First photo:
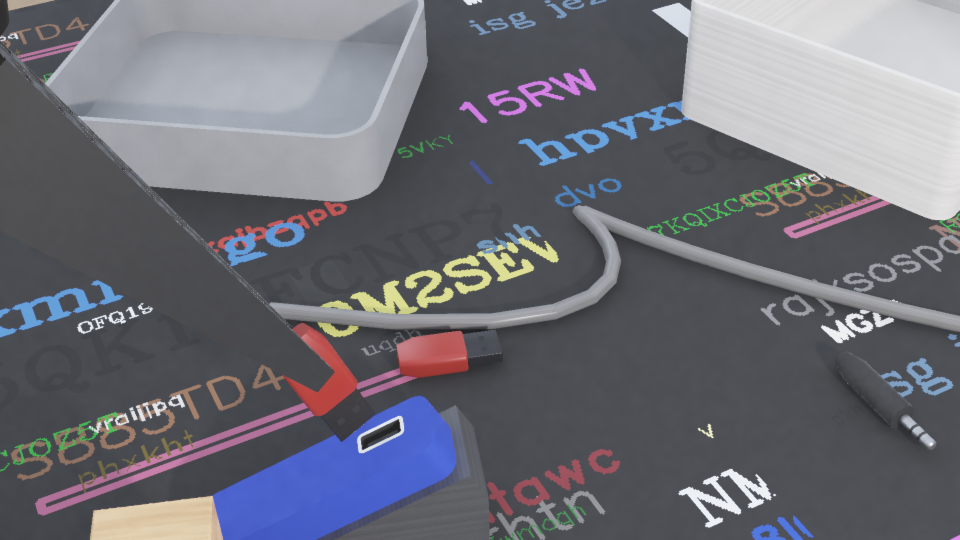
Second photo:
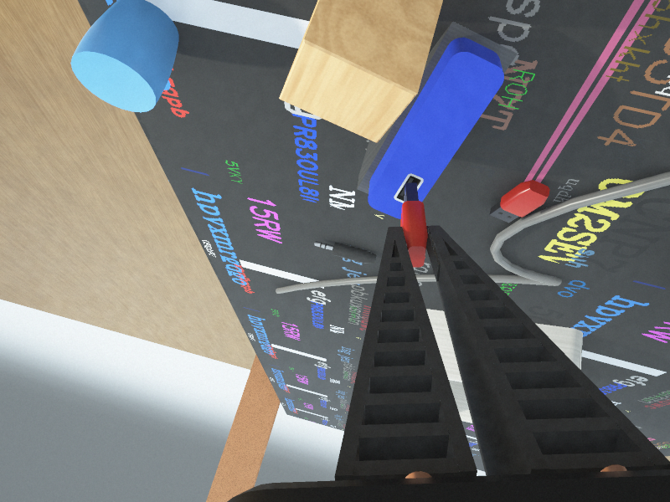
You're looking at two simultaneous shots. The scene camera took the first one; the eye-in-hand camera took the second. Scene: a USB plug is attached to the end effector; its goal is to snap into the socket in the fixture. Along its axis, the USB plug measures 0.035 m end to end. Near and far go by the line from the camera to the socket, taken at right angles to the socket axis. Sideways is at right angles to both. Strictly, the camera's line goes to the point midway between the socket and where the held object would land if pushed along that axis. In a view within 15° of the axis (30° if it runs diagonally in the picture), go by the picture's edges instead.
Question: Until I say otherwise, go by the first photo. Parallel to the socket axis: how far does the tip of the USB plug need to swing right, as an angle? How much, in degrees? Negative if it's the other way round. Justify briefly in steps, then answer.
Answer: Tip at (355, 425)
10 mm back along its center line: (337, 401)
If it were straight, that would be at (336, 404)
The difference has a component of 2.8 px right
At about 3.76 px/mm, that's 2.8 / 3.76 = 0.7 mm
Its back end leans asin(0.7 / 10) = 4° that way, so its tip points left
So: 4
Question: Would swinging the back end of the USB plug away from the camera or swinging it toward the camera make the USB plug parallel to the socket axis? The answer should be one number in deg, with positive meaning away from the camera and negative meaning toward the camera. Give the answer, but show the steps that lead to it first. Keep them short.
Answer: Tip at (355, 425)
10 mm back along its center line: (337, 401)
If it were straight, that would be at (336, 404)
The difference has a component of 1.7 px away from the camera
At about 2.33 px/mm, that's 1.7 / 2.33 = 0.7 mm
Its back end leans asin(0.7 / 10) = 4° that way, so its tip points toward the camera
So: -4
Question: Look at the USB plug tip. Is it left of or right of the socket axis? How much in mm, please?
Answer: Left, 3.3 mm
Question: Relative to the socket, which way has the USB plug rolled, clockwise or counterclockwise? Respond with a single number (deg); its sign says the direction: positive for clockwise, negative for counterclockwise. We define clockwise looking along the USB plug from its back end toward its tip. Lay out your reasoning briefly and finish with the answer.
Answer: Across its tip, its midline runs from (338, 439) to (373, 411)
Matched to the socket, that would run from (336, 433) to (375, 416)
So it's rolled about 25° counterclockwise
So: -25
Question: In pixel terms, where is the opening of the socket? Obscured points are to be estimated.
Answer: (380, 434)
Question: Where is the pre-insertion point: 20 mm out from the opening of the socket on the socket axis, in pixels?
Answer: (343, 393)
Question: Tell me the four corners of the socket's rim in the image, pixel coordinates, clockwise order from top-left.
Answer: (360, 437), (399, 418), (401, 431), (361, 450)
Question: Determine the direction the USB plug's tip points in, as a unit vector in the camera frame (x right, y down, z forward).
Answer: [0.43, 0.72, 0.55]
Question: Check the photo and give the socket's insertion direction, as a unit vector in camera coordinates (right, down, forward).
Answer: [0.45, 0.64, 0.62]
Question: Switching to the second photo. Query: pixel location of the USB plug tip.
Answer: (410, 194)
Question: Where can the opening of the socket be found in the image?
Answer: (408, 189)
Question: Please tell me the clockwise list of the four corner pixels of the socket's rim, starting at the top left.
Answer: (410, 175), (421, 180), (406, 202), (396, 197)
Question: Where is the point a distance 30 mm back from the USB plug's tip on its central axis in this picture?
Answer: (415, 247)
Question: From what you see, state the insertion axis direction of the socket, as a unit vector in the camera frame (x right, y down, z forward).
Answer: [0.10, -0.65, 0.75]
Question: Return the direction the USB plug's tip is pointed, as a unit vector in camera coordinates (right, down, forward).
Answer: [0.03, -0.71, 0.70]
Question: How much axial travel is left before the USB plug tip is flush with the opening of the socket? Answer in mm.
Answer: 8.2 mm
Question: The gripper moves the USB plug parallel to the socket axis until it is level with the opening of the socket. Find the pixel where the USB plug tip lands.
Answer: (410, 182)
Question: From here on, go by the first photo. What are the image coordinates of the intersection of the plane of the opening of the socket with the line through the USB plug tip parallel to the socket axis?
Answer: (371, 441)
